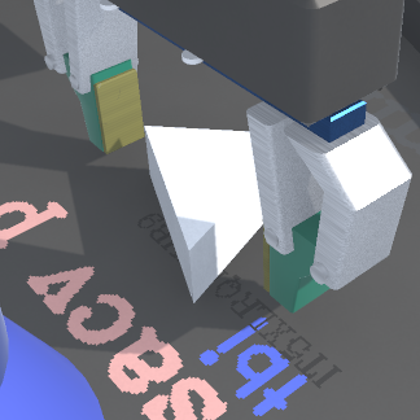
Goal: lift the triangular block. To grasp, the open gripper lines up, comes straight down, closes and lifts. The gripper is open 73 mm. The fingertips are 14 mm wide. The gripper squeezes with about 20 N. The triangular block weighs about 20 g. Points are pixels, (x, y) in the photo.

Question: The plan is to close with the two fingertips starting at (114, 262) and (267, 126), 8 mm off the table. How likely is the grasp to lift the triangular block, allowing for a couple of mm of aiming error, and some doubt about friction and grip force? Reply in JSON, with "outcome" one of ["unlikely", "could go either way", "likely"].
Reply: {"outcome": "could go either way"}
